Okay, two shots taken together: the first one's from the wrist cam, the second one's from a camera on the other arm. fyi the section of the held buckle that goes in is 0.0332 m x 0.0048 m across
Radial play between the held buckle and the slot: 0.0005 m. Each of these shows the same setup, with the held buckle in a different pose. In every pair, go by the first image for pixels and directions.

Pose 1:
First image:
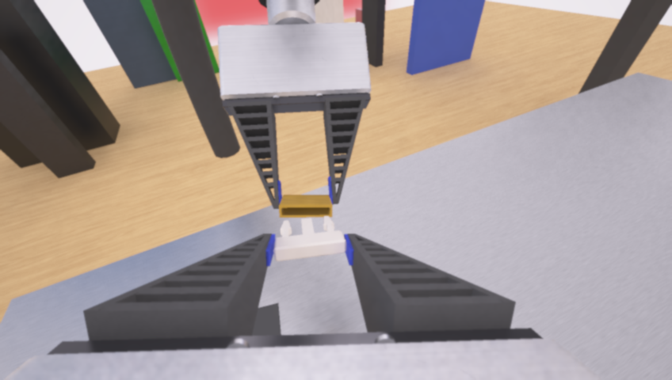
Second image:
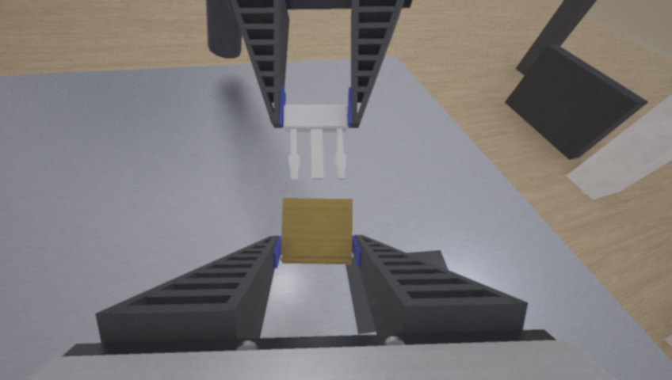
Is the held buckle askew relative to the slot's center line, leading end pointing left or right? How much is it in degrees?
left, 3.1°

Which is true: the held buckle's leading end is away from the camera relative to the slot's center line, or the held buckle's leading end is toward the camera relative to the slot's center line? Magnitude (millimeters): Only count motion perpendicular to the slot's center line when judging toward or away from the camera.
away, 4 mm

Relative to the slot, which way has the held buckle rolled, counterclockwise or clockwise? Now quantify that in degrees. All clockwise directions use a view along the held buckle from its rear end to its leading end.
counterclockwise, 4.9°

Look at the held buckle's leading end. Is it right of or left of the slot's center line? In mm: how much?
right, 1 mm

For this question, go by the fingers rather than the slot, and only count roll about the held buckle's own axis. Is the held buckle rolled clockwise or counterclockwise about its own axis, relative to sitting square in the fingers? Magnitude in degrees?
counterclockwise, 5.9°
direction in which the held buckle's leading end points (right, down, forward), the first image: [-0.13, -0.25, 0.96]

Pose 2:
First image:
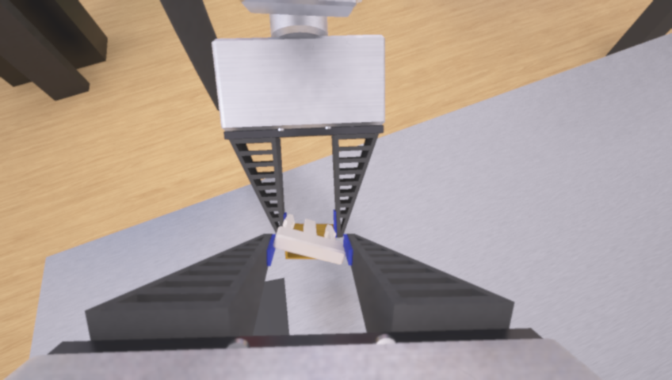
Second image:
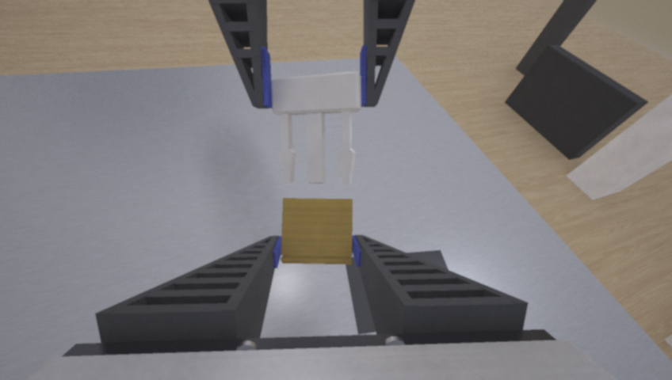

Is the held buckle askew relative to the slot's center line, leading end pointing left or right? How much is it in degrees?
left, 1.1°

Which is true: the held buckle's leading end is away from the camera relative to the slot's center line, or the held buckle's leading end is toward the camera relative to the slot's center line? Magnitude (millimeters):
toward, 32 mm

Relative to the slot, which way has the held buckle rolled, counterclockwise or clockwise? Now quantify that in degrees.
clockwise, 15.6°

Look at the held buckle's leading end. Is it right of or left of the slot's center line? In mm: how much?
left, 1 mm

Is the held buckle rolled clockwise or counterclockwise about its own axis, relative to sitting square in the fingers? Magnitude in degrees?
clockwise, 15.6°
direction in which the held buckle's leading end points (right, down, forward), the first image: [-0.07, -0.22, 0.97]

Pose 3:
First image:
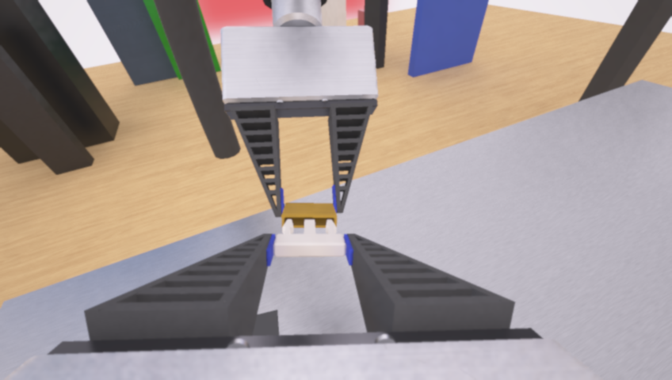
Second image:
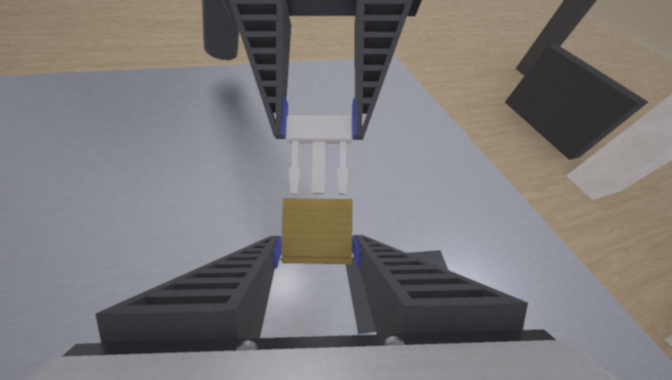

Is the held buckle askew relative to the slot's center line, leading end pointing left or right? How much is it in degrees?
0.0°

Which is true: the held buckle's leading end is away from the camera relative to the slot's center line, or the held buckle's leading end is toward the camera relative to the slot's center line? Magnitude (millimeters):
0 mm

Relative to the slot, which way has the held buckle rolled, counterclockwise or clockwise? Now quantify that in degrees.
0.0°

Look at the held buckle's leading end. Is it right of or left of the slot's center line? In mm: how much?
0 mm

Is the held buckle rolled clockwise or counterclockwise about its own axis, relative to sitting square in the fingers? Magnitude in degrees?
0.0°
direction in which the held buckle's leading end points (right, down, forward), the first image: [-0.07, -0.22, 0.97]
